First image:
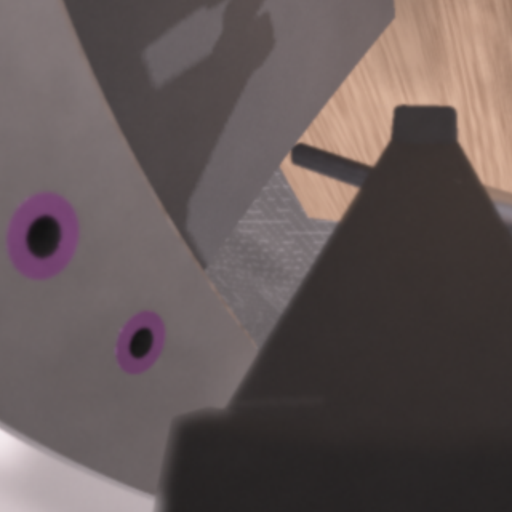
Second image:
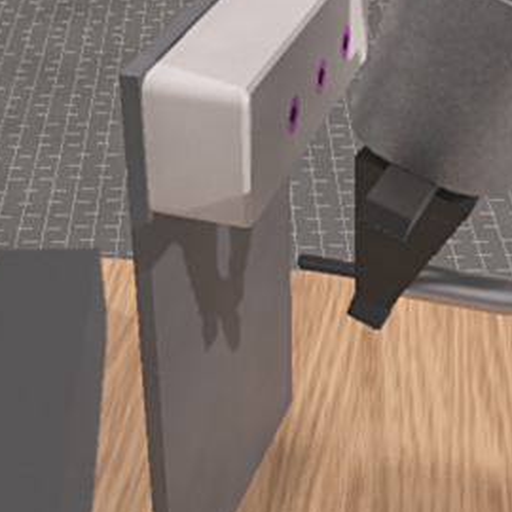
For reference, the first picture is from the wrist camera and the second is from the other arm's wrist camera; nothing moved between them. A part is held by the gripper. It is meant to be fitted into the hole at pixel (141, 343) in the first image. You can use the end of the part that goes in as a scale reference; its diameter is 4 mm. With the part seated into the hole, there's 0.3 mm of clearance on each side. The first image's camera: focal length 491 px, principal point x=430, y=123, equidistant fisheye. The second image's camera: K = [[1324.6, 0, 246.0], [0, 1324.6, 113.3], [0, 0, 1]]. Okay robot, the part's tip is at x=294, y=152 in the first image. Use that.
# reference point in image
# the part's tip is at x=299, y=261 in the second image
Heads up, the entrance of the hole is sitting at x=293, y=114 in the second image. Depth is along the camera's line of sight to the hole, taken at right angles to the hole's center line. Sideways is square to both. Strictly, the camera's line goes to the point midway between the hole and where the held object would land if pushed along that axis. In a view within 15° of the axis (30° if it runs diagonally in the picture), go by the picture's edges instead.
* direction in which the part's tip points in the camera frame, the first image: [-0.93, -0.26, 0.27]
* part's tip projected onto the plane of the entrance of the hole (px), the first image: x=286, y=150
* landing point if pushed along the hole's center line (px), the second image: x=292, y=259
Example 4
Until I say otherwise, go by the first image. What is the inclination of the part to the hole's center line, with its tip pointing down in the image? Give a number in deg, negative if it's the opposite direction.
-6
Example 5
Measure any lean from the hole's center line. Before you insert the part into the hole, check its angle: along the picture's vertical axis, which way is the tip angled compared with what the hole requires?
Up
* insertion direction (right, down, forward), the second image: [-0.94, -0.14, 0.32]
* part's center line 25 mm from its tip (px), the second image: x=396, y=277
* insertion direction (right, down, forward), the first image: [-0.95, -0.16, 0.27]
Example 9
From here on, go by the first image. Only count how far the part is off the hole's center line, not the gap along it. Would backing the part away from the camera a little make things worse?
Yes
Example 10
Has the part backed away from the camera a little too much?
Yes
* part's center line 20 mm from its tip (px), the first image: x=404, y=190
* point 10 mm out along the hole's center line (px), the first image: x=198, y=375
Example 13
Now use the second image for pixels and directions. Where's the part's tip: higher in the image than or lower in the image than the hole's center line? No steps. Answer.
lower
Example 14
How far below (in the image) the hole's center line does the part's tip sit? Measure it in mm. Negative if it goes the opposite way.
34
